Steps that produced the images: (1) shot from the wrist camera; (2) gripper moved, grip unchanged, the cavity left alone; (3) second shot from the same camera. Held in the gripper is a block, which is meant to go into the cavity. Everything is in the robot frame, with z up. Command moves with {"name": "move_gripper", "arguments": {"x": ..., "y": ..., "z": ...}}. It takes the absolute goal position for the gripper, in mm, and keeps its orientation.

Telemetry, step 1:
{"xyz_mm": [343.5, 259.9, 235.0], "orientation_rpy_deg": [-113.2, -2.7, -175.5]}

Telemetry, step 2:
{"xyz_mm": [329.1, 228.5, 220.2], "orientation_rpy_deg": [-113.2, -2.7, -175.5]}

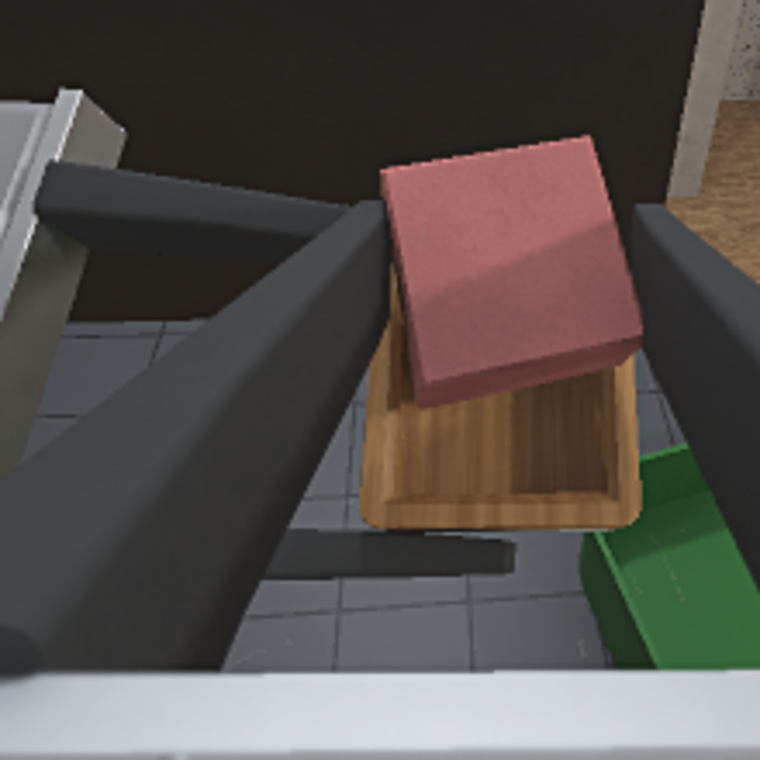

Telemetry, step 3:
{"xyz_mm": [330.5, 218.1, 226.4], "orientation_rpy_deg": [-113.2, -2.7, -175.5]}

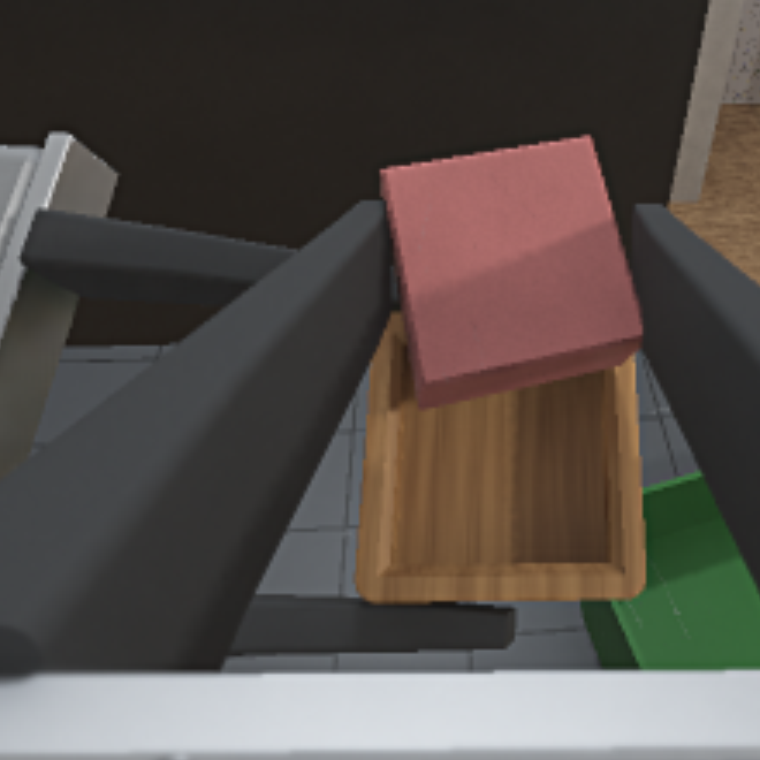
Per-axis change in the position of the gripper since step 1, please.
[-13.0, -41.8, -8.6]
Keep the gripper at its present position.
{"name": "move_gripper", "arguments": {"x": 330.5, "y": 218.1, "z": 226.4}}
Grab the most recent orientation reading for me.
[-113.2, -2.7, -175.5]
